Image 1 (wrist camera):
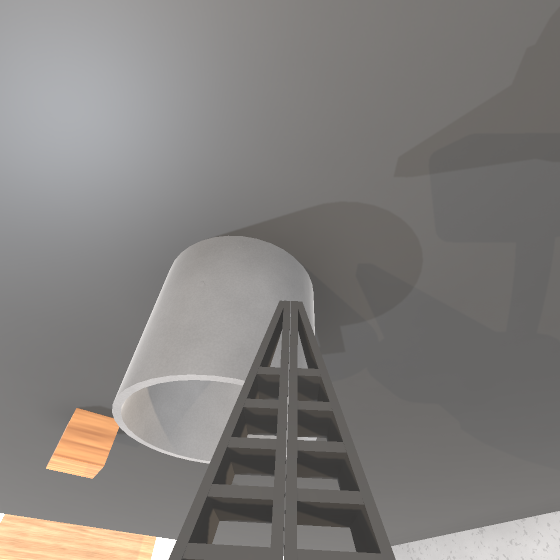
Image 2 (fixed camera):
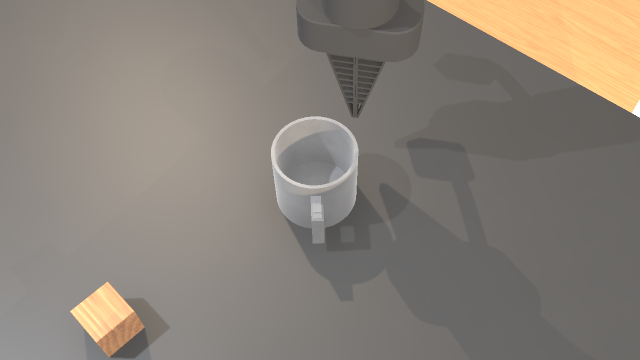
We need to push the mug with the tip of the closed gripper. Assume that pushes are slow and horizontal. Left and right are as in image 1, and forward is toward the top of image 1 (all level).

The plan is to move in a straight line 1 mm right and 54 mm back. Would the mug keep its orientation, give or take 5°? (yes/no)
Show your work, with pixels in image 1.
The push goes from (290, 309) to (290, 393).
In image 1, it goes mostly down.
The center of mass is at (236, 345). Projected to the push's height, it's at (226, 406).
The push's line passes right of the center of mass.
Pushing down, right of the center of mass, turns it clockwise.
Answer: no

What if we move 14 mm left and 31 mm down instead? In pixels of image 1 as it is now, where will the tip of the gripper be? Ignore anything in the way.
(257, 248)

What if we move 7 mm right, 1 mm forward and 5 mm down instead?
(312, 296)

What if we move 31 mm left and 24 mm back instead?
(207, 349)

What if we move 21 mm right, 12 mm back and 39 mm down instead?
(341, 262)

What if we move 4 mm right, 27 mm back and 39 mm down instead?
(299, 286)

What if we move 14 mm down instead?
(291, 280)

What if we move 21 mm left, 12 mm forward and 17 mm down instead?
(231, 247)

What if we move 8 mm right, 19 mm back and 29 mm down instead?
(309, 289)
